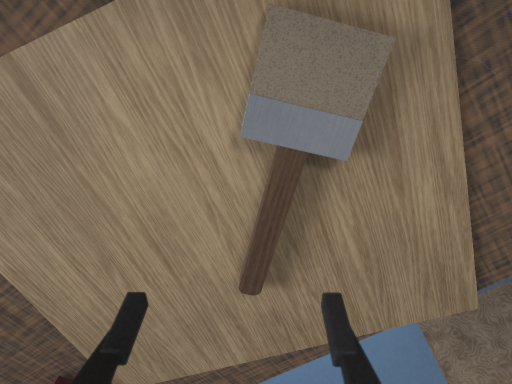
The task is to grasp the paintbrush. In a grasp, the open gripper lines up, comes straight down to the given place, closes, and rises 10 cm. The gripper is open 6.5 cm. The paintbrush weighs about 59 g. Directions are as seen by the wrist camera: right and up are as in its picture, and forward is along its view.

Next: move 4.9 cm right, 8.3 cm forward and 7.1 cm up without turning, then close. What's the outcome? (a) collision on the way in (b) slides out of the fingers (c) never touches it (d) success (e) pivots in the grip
a

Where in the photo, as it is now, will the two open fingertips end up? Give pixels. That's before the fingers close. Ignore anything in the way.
[269, 142] and [374, 142]

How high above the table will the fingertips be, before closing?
0.5 cm

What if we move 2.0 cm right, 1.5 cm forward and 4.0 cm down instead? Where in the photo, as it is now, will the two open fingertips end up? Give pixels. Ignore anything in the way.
[207, 381] and [362, 382]

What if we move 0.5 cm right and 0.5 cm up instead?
[160, 284] and [334, 285]

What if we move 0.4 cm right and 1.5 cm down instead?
[157, 339] and [330, 340]

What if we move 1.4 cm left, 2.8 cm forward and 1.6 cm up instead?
[137, 243] and [278, 243]

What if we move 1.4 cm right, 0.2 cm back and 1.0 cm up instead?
[183, 272] and [360, 273]

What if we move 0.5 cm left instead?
[133, 298] and [306, 299]
